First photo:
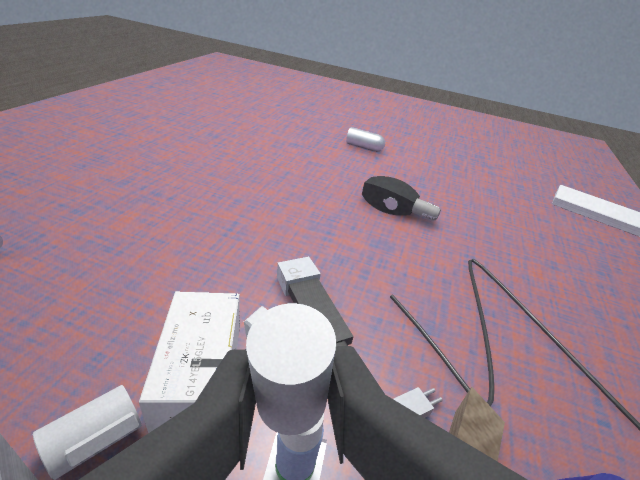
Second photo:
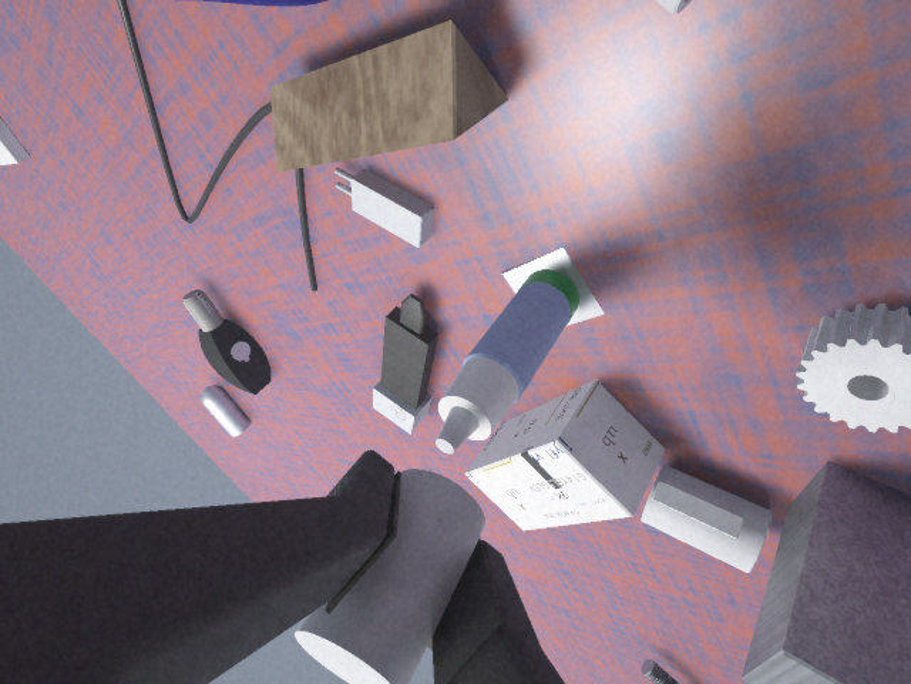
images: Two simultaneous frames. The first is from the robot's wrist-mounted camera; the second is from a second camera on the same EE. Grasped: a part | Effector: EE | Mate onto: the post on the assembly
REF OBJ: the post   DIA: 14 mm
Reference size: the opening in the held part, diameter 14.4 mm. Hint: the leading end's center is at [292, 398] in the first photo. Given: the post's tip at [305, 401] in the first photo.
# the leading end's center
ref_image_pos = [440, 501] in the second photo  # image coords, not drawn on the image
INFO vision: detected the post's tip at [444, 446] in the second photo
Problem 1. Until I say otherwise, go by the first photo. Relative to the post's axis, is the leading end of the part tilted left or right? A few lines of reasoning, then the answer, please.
Leading end at [292, 398]
20 mm back along its center line: [291, 362]
If it were straight, that would be at [296, 358]
The difference has a component of 3.7 px left
At about 4.52 px/mm, that's 3.7 / 4.52 = 0.8 mm
Its back end leans asin(0.8 / 20) = 2° that way, so its leading end points right
Answer: Right
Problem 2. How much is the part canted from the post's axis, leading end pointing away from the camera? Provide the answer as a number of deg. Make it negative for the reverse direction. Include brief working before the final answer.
If it were straight, the part would be seen about 24° from end-on
It's seen about 21° from end-on
Its back end leans 24 - 21 = 3° towards the camera, so its leading end points away from the camera
Answer: 3
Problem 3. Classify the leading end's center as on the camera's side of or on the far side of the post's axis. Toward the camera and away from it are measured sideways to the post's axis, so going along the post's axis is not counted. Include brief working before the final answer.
The first photo: leading end at [292, 398], post at [305, 401]
The second photo: leading end at [440, 501], post at [444, 446]
Let g be the gap along the axis, d the offset away from the first photo's camera, and s the offset to the right in the first photo
s ≈ -3.7 mm
In the first photo it looks 0.3 mm out along the axis: 0.4 g + 0.91 d + 0.04 s = 0.3
In the second photo it looks 8.4 mm out along the axis: 0.87 g + 0.46 d - 0.18 s = 8.4
Solving: g = 11.2 mm, d = -4.4 mm
Answer: Camera's side
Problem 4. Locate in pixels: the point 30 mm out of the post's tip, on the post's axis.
[314, 346]
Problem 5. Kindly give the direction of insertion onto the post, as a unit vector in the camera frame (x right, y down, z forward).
[-0.11, 0.72, 0.68]
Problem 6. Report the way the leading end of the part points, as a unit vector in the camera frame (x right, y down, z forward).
[-0.06, 0.69, 0.72]
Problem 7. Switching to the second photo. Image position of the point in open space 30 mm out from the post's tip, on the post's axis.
[351, 579]
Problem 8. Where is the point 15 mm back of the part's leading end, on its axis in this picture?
[398, 576]
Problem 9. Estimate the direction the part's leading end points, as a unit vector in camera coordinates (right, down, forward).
[0.42, -0.61, 0.67]
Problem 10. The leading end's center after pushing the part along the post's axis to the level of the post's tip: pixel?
[470, 455]
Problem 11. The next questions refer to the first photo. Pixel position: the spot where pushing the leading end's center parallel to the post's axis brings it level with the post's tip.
[290, 416]
